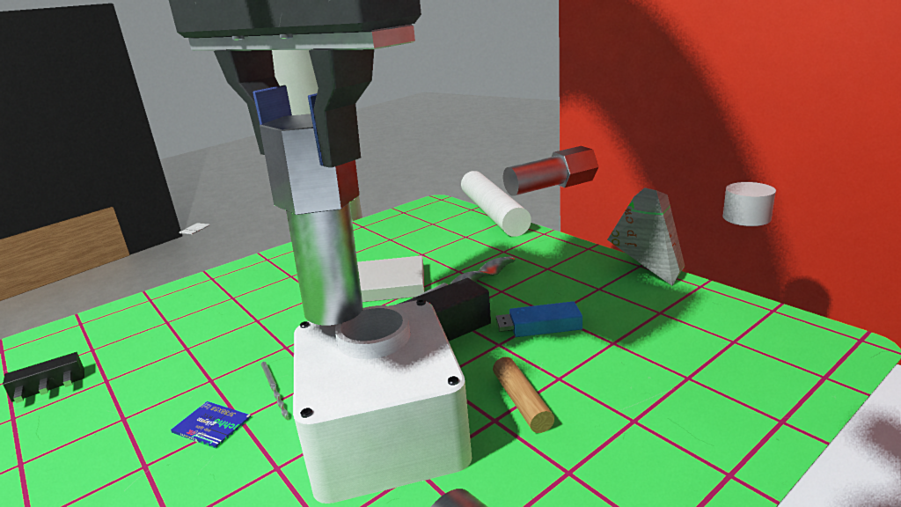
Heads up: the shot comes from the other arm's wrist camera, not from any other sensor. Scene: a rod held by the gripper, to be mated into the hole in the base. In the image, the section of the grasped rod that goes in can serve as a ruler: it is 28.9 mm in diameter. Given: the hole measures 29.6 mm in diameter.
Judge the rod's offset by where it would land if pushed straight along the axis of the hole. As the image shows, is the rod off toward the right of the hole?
No
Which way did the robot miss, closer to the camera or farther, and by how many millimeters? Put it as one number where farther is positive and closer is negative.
+17.0 mm
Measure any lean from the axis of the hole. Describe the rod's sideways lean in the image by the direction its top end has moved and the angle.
Right, 2°
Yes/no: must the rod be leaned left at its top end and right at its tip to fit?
yes
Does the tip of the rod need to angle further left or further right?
Further right
